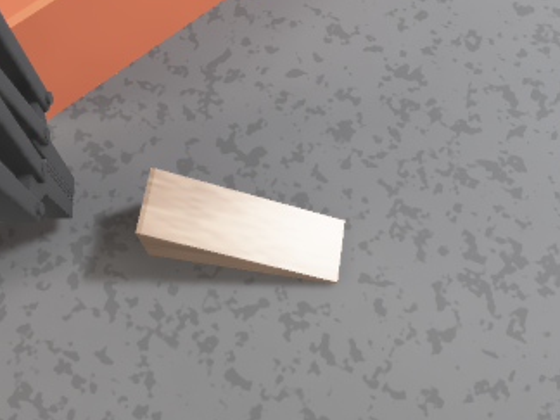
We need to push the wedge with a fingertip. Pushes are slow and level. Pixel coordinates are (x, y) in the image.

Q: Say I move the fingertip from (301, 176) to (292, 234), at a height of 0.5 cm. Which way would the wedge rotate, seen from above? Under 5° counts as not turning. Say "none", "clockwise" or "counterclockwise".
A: clockwise
